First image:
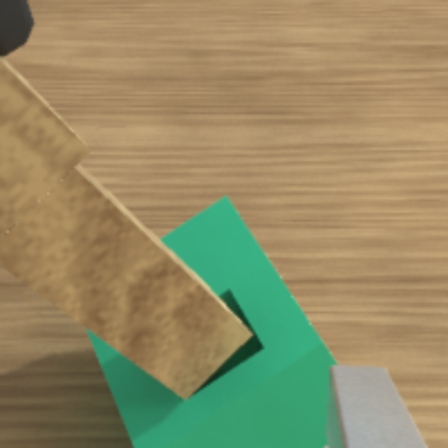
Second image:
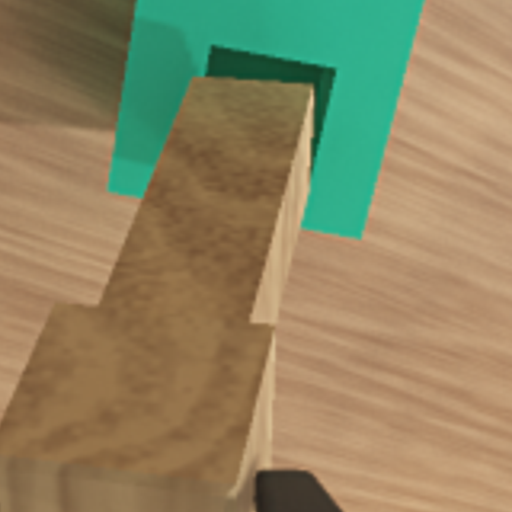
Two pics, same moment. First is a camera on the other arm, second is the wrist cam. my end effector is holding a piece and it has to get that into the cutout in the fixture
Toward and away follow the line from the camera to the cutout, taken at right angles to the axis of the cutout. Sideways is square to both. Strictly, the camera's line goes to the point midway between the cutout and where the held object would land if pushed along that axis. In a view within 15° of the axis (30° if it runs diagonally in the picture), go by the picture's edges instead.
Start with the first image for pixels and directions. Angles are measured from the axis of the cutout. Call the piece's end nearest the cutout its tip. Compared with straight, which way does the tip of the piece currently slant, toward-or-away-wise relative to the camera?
Away from the camera

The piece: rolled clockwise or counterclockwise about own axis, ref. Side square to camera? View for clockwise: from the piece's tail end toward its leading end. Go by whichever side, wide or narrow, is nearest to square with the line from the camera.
Clockwise

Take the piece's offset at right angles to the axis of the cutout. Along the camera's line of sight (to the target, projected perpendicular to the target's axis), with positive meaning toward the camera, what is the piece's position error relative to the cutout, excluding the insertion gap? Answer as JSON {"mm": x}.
{"mm": 1.3}

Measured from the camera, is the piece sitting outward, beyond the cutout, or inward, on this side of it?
Inward

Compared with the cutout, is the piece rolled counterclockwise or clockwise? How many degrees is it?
9° counterclockwise

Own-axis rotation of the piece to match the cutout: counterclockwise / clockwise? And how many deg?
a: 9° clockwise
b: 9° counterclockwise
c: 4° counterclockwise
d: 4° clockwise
a

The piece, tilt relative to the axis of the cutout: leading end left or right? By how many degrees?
7° right

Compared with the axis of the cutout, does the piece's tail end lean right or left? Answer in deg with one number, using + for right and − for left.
-7
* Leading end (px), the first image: (194, 338)
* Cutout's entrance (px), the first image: (206, 343)
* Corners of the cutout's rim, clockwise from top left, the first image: (151, 339), (229, 288), (264, 348), (181, 402)
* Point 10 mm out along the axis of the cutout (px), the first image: (184, 316)
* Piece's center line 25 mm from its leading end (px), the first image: (132, 287)
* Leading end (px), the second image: (251, 135)
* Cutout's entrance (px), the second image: (260, 117)
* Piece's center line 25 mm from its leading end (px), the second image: (225, 217)
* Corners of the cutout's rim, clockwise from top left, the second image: (210, 44), (337, 68), (308, 187), (187, 164)
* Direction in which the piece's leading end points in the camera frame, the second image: [0.22, -0.62, 0.75]
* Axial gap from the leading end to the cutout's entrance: 4.7 mm
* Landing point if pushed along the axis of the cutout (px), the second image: (252, 125)
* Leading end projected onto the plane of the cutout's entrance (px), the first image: (204, 351)
